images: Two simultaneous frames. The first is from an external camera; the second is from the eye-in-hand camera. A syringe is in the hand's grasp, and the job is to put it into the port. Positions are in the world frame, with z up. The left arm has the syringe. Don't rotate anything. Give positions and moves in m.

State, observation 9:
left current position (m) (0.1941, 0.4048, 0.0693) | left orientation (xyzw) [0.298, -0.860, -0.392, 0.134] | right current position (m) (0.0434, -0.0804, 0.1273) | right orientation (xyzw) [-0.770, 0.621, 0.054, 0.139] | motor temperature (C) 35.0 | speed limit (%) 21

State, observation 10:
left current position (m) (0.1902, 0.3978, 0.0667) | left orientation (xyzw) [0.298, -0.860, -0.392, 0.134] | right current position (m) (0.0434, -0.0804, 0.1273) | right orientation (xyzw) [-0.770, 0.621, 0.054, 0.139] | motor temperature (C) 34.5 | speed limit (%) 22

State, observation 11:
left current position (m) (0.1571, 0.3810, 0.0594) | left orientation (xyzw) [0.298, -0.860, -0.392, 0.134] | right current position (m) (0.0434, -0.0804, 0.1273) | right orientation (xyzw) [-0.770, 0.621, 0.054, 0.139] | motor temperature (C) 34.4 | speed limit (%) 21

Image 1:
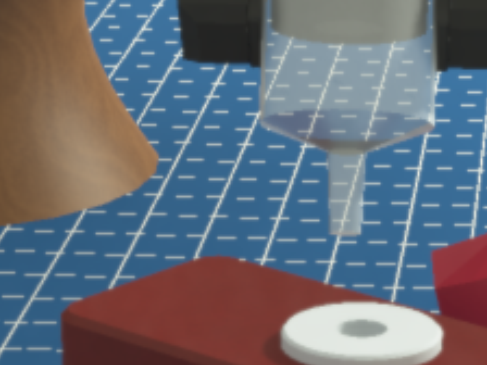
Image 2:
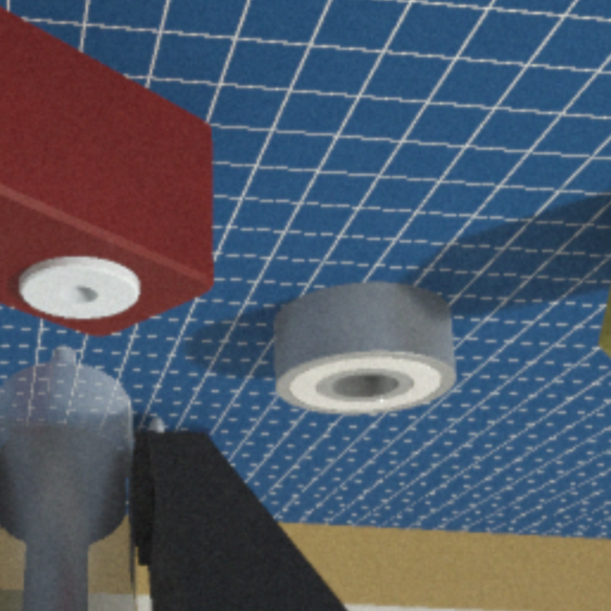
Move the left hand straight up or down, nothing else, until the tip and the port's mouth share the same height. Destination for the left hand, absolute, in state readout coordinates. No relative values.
(0.1571, 0.3810, 0.0488)
